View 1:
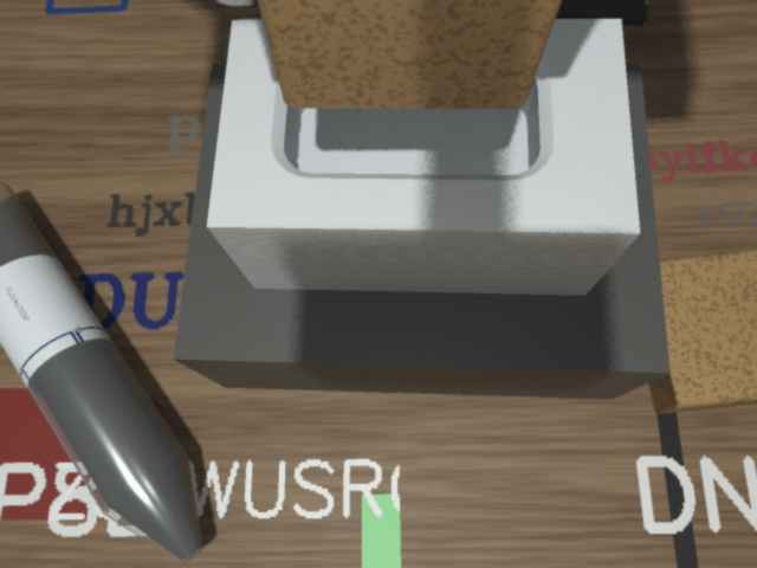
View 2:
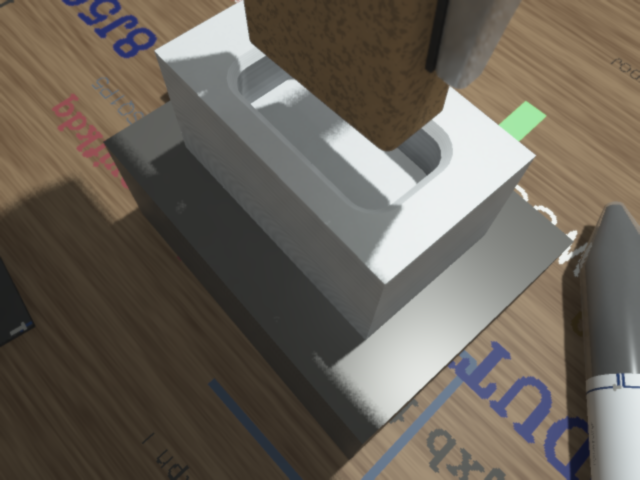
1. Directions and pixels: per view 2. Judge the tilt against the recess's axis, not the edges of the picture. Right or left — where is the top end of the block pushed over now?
It is pushed over to the left.
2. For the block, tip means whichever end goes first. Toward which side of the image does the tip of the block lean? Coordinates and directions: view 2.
Right
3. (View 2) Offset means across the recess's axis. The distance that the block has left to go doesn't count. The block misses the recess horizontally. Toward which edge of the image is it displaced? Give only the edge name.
right
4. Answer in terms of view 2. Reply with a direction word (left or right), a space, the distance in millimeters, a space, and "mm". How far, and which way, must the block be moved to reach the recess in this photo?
left 1 mm
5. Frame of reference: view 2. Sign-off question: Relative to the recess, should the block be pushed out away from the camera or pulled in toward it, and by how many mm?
Out away from the camera, 1 mm
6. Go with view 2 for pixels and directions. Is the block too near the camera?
Yes
